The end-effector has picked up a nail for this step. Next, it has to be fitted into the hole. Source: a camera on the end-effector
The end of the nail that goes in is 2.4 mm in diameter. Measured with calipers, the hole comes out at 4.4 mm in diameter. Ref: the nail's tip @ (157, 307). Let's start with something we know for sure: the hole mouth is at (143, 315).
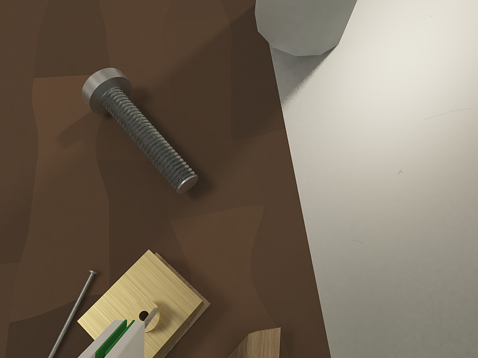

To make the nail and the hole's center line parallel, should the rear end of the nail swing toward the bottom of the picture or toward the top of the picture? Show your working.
Tip at (157, 307)
10 mm back along its center line: (150, 316)
If it were straight, that would be at (153, 306)
The difference has a component of 9.9 px toward the bottom of the picture
At about 2.47 px/mm, that's 9.9 / 2.47 = 4.0 mm
Its rear end leans asin(4.0 / 10) = 24° that way, so its tip points toward the top of the picture
Answer: Up

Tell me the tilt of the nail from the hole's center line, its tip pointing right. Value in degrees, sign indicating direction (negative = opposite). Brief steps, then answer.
Tip at (157, 307)
10 mm back along its center line: (150, 316)
If it were straight, that would be at (153, 306)
The difference has a component of 2.4 px left
At about 2.35 px/mm, that's 2.4 / 2.35 = 1.0 mm
Its rear end leans asin(1.0 / 10) = 6° that way, so its tip points right
Answer: 6

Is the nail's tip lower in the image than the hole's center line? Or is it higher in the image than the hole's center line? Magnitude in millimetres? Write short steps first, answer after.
Tip at (157, 307), hole at (143, 315)
Gap along the axis ≈ 0.2 mm
Pushed straight in, it lands at (157, 307)
Its miss has a component of 8.3 px toward the top of the picture
Scale that way ≈ 2.34 px/mm
Offset = 8.3 / 2.34 = 3.5 mm
Answer: Higher, 3.5 mm
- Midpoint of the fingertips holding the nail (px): (129, 342)
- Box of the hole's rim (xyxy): [138, 310, 148, 321]
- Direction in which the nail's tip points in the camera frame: [0.05, -0.02, 1.00]
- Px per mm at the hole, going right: 2.2
